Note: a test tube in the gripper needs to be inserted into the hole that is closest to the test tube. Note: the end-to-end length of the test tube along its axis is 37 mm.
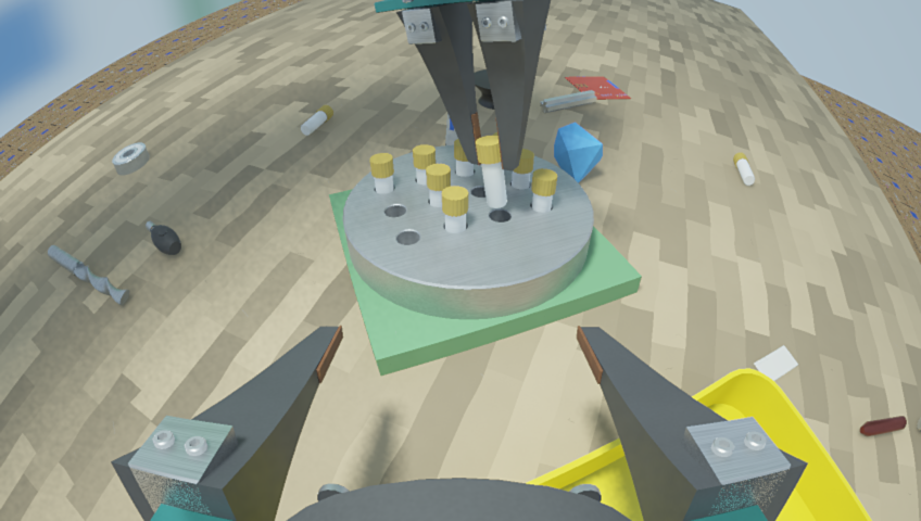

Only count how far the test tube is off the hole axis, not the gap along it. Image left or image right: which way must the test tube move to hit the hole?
Image right
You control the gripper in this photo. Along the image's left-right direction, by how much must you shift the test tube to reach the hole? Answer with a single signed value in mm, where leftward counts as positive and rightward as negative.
-2 mm
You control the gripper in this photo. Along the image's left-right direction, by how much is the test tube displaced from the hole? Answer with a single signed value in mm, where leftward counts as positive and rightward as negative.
+2 mm
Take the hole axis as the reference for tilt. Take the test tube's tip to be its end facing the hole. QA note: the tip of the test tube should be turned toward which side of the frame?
Left
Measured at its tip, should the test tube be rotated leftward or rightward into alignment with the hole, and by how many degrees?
Leftward, 8°
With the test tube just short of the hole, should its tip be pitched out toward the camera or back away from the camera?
Back away from the camera
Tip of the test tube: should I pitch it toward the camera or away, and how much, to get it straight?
Away, 3°
